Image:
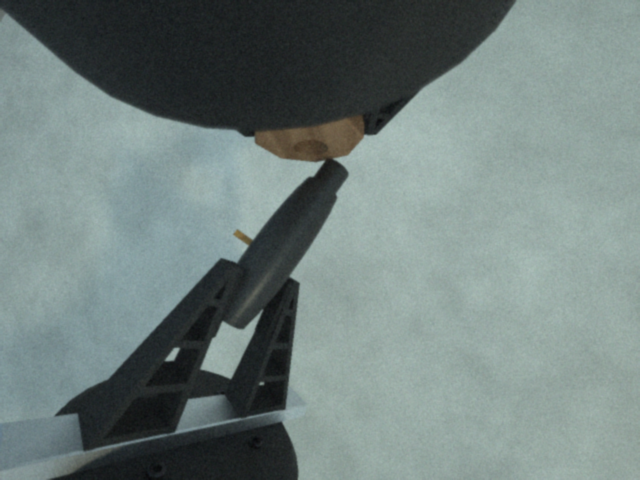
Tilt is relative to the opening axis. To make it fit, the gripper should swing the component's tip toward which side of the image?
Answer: Left

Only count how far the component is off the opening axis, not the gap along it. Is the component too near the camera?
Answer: No

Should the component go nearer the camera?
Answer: Yes

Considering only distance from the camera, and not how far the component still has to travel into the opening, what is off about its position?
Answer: It is too far from the camera

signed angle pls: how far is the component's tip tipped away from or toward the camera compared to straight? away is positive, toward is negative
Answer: +3°

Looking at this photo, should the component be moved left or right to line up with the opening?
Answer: It should be moved left.

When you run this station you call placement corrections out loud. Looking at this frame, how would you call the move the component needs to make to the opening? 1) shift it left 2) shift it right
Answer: 1
